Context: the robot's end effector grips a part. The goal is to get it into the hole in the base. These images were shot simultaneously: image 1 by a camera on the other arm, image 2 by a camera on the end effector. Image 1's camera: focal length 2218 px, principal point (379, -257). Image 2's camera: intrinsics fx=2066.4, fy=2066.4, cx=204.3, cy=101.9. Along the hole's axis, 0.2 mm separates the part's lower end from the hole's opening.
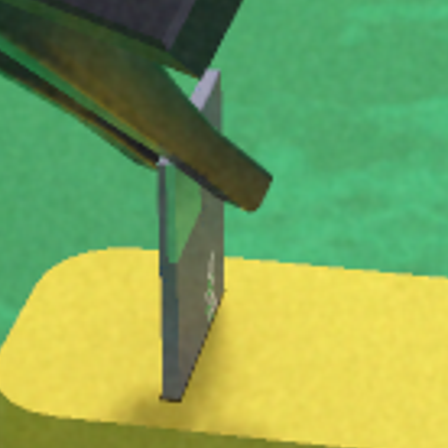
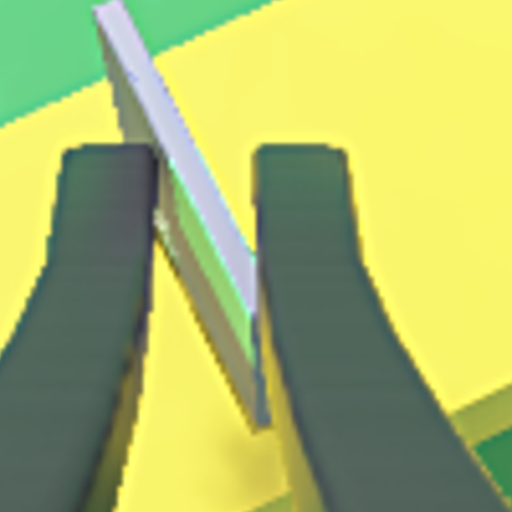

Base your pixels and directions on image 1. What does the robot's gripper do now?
It's lined up and straight, so push it straight in.
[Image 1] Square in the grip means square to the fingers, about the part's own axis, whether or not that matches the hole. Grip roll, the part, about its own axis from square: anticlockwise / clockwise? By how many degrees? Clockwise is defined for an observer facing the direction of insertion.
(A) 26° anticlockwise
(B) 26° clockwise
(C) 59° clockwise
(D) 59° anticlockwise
A
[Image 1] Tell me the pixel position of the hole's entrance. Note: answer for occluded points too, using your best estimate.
(193, 342)
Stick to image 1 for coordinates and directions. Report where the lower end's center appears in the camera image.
(195, 342)
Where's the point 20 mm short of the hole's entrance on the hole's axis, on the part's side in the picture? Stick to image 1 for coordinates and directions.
(190, 202)
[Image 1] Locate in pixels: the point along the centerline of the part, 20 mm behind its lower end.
(192, 201)
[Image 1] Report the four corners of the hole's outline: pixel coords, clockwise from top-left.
(205, 287), (226, 289), (180, 403), (158, 400)
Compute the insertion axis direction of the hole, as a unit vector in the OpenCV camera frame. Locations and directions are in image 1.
[-0.01, 0.94, 0.33]
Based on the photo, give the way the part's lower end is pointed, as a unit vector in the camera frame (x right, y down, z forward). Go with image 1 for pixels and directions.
[-0.01, 0.94, 0.33]
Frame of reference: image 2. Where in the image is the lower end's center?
(202, 289)
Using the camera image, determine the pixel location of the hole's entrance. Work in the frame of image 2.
(200, 291)
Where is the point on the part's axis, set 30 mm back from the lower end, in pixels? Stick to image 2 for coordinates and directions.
(184, 162)
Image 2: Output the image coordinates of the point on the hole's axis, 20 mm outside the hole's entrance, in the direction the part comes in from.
(188, 211)
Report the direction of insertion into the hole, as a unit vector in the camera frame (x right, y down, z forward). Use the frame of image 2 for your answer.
[0.04, 0.36, 0.93]
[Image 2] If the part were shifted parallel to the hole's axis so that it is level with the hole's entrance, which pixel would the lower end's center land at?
(203, 290)
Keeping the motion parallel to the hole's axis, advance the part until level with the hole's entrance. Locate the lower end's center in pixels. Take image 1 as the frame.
(195, 343)
